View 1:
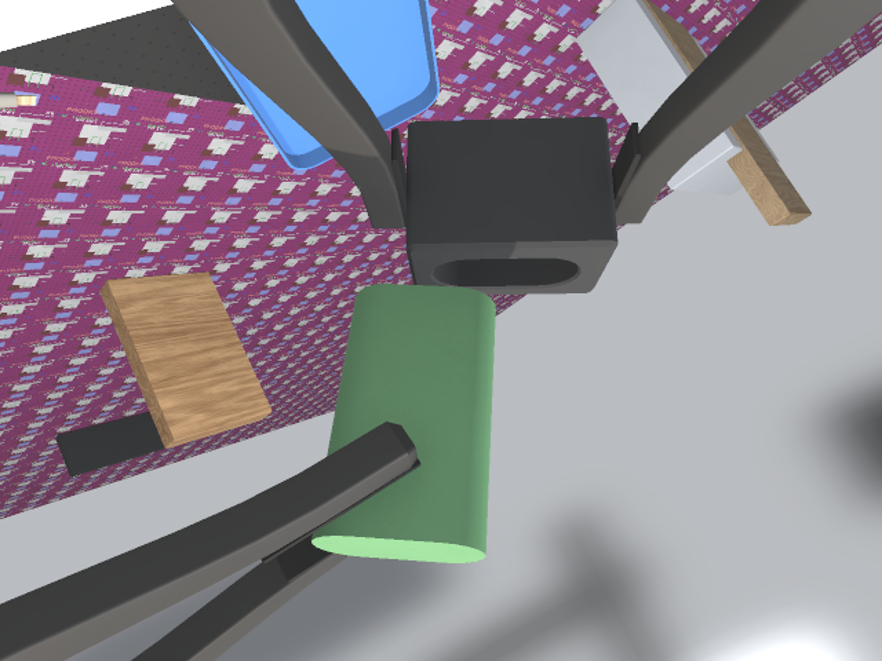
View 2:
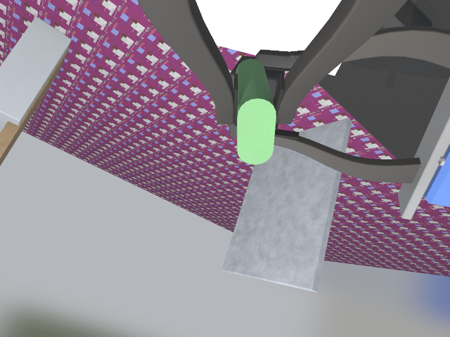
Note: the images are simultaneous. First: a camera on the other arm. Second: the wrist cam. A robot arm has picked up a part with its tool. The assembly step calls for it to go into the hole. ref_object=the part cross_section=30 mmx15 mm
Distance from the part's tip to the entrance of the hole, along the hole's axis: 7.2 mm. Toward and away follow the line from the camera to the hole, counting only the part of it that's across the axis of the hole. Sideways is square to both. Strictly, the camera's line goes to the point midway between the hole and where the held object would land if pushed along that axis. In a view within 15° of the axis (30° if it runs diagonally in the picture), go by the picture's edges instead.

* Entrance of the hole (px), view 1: (505, 274)
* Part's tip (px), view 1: (425, 306)
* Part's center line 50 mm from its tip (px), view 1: (398, 545)
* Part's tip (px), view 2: (250, 87)
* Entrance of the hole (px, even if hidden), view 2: (250, 110)
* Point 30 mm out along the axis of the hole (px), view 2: (237, 137)
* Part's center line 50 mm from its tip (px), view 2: (255, 132)
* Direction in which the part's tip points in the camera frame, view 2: [0.01, -0.58, 0.81]
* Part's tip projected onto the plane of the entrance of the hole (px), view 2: (252, 82)
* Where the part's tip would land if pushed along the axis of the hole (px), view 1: (425, 274)
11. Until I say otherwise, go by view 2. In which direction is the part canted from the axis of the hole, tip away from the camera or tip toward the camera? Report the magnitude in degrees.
Away, 10°
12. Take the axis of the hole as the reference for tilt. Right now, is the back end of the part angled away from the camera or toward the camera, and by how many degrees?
Toward the camera, 10 degrees
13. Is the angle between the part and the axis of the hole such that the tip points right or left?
Left
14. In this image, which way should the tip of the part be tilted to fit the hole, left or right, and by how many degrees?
Right, 12 degrees
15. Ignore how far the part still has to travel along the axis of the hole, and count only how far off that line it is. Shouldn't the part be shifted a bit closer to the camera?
No
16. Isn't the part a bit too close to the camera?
Yes
